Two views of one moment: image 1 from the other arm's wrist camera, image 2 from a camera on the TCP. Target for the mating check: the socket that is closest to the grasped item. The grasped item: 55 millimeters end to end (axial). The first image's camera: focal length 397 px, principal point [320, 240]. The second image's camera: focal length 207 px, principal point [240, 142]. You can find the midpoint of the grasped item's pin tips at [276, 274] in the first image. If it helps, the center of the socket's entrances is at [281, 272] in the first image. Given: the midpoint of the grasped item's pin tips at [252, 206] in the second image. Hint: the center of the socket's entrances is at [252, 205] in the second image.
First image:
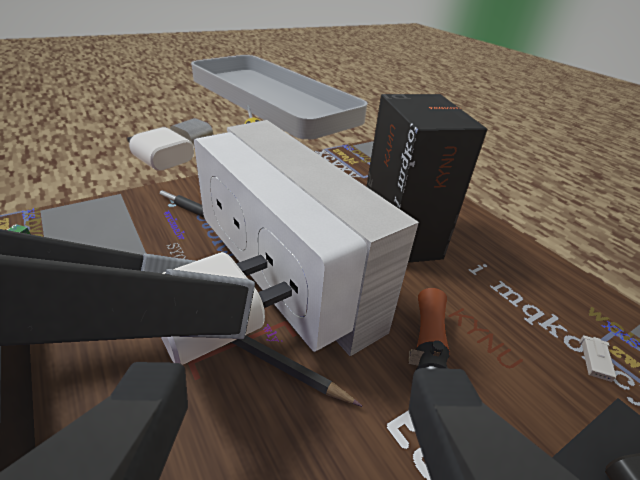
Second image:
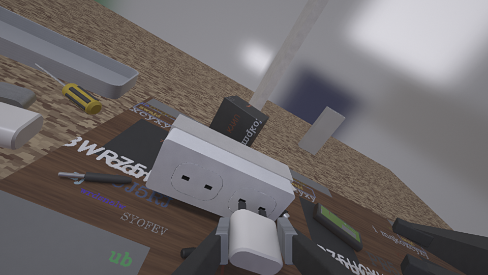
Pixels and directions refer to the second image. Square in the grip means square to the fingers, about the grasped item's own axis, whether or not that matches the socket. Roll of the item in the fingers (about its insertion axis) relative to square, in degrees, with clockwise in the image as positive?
29°
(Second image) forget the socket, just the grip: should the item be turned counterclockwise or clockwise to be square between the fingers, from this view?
counterclockwise
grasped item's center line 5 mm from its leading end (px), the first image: [267, 277]
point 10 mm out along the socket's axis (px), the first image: [262, 280]
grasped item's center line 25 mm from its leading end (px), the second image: [253, 229]
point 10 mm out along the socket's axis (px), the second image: [252, 213]
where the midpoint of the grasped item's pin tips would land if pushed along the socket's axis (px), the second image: [252, 205]
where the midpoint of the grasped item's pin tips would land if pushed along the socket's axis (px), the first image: [281, 272]
